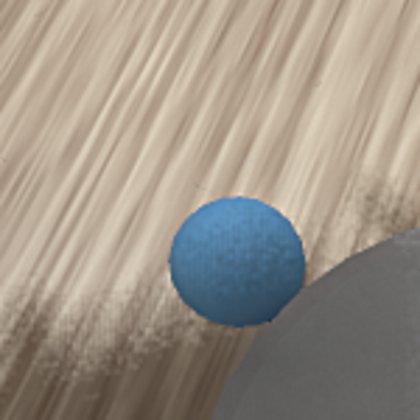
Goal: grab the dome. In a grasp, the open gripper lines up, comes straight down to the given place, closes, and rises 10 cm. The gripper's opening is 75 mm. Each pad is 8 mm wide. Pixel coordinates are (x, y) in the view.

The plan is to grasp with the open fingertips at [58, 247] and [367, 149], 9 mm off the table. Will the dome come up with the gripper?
No
